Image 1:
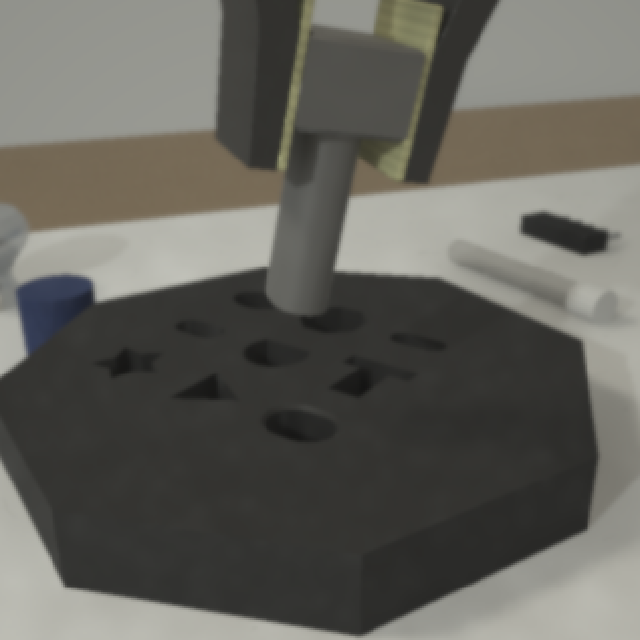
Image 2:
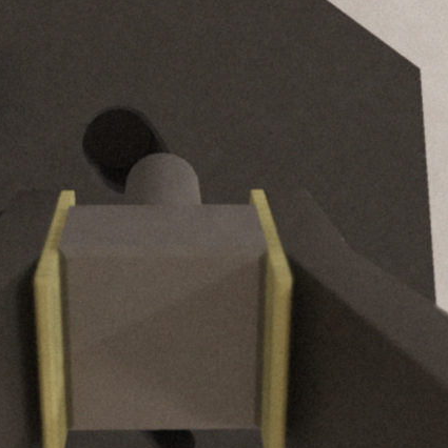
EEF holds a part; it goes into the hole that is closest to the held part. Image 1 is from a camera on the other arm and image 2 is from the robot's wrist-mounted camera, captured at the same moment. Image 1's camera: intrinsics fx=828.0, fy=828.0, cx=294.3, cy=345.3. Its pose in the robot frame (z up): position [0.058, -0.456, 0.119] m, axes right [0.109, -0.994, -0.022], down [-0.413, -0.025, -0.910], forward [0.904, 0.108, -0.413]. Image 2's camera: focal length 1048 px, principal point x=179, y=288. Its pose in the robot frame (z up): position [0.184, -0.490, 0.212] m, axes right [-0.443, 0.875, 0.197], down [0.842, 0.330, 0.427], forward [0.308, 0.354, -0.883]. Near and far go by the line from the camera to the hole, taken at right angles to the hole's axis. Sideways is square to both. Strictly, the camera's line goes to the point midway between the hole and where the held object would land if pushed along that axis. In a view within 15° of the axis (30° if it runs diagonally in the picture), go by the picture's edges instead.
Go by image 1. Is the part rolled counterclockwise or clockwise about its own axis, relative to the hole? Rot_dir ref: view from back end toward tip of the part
clockwise
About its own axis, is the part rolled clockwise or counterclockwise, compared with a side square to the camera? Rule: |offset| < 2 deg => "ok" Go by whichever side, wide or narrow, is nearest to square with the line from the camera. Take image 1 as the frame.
counterclockwise
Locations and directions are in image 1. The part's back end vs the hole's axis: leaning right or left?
right
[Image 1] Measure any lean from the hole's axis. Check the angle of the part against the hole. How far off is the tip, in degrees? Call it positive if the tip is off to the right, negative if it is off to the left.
-11°
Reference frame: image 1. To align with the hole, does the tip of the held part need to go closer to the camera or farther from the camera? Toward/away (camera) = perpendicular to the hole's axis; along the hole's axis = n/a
farther
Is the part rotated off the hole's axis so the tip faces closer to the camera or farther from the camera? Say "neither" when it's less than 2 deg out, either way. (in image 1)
neither
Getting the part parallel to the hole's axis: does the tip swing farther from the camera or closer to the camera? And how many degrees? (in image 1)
0 deg
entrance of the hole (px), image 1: x=300, y=422
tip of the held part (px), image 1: x=295, y=299
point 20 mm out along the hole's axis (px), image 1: x=298, y=346
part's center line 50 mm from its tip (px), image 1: x=339, y=64
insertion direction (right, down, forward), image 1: [0.02, 0.91, 0.41]
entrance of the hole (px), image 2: x=124, y=154
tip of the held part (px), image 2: x=162, y=202
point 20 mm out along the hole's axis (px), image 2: x=141, y=189
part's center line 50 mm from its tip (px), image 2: x=163, y=323
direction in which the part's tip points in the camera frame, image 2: [-0.02, -0.37, 0.93]
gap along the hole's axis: 32.4 mm
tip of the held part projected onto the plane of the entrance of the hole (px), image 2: x=131, y=142
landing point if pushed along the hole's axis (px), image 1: x=298, y=427
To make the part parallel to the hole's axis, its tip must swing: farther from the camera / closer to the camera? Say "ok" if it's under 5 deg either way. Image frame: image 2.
closer
